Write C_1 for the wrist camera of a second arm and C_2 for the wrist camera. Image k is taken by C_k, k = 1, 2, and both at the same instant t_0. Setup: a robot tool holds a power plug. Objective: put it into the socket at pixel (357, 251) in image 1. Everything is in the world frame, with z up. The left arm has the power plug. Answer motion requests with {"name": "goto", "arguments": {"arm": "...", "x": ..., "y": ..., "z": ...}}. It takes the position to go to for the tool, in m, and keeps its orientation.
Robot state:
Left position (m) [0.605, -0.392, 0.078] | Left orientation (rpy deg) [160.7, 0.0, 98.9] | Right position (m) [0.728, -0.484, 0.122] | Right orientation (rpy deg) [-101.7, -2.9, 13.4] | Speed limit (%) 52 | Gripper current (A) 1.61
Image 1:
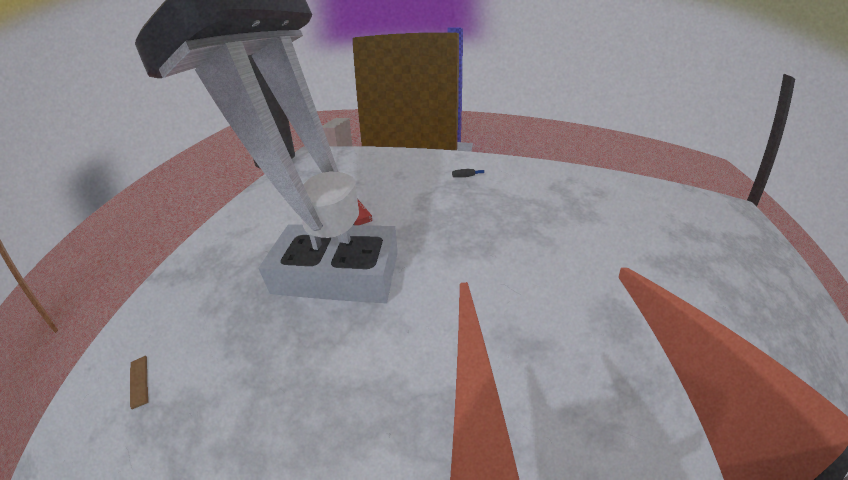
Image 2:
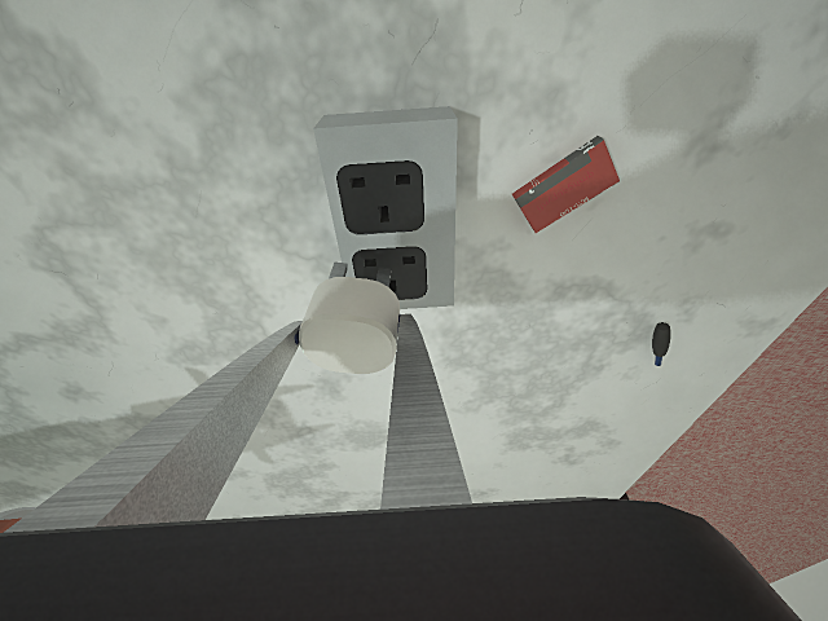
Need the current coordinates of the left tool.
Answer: [0.605, -0.392, 0.078]

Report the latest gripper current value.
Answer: 1.61 A

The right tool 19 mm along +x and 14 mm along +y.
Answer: {"name": "goto", "arguments": {"arm": "right", "x": 0.747, "y": -0.470, "z": 0.122}}
